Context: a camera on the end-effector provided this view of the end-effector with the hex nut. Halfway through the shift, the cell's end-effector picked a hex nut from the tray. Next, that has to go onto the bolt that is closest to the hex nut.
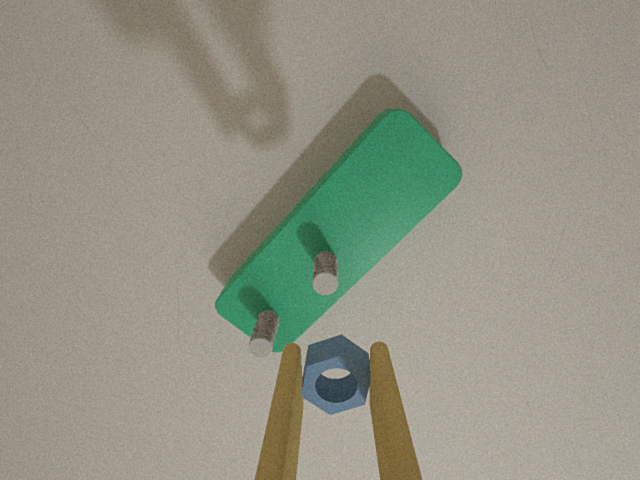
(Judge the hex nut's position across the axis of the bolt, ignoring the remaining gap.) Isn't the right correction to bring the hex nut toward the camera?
Yes
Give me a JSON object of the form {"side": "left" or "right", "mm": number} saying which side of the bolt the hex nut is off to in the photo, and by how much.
{"side": "right", "mm": 3.5}
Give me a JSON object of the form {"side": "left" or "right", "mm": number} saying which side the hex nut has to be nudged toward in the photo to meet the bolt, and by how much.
{"side": "left", "mm": 3.5}
